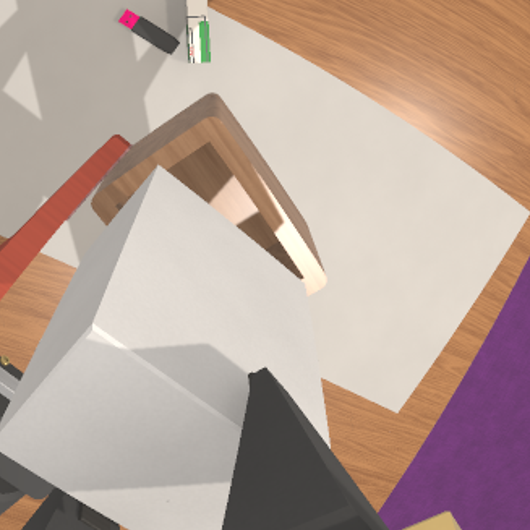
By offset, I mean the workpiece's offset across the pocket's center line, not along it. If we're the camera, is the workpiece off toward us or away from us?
toward us

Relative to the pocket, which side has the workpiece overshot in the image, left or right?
Left

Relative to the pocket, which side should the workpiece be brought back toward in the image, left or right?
Right

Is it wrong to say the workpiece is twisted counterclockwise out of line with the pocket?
No

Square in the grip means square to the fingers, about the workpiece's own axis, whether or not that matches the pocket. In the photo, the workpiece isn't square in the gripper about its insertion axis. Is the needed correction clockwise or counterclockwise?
Clockwise

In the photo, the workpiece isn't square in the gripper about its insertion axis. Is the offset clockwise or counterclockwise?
Counterclockwise

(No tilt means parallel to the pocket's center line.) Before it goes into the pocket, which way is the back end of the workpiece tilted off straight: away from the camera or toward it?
The back end is tilted 2° away from the camera.

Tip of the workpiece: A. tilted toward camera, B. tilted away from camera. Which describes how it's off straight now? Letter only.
A

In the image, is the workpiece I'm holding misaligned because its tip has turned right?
Yes

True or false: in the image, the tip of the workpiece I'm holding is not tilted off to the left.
True
